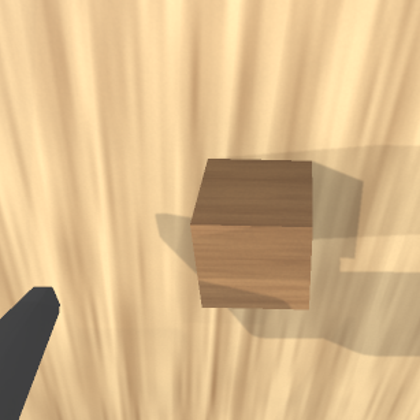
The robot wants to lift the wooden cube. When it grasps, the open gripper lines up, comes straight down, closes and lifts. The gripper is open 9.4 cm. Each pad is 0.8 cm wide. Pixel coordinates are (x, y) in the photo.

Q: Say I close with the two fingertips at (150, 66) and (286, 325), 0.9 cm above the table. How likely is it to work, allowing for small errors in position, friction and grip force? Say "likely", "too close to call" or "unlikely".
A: likely
